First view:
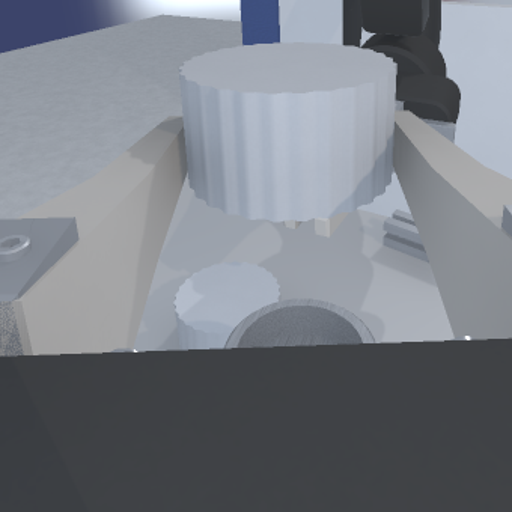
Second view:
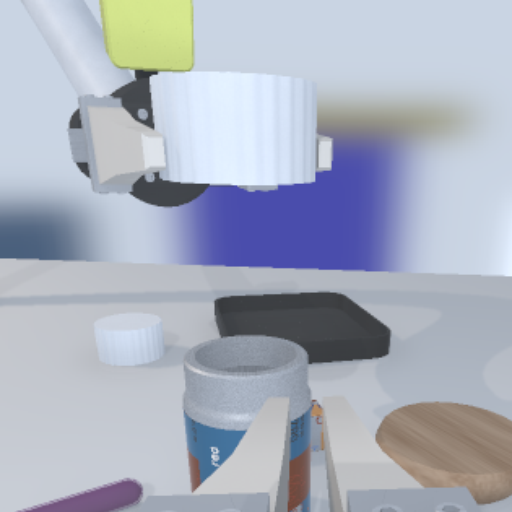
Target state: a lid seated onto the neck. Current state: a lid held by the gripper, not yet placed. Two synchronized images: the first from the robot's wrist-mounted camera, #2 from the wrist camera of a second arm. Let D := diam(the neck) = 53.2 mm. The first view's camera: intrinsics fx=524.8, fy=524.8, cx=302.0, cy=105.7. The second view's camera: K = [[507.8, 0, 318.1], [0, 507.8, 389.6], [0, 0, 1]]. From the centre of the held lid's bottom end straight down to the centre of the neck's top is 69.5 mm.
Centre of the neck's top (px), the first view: (300, 350)
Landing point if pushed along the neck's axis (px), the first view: (297, 355)
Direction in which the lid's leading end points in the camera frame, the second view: [-0.02, 0.90, 0.44]

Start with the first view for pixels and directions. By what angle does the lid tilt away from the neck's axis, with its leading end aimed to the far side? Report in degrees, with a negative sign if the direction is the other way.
-2

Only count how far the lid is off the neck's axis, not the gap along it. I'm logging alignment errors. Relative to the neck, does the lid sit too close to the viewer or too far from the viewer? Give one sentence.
It sits too close to the viewer.

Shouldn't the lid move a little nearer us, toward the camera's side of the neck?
No
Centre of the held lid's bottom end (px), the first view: (290, 170)
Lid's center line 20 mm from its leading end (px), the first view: (289, 104)
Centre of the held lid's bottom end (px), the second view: (239, 178)
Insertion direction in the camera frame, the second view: [-0.02, 0.91, 0.41]
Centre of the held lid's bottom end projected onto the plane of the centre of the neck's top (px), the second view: (246, 351)
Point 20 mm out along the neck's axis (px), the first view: (298, 302)
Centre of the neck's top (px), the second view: (246, 353)
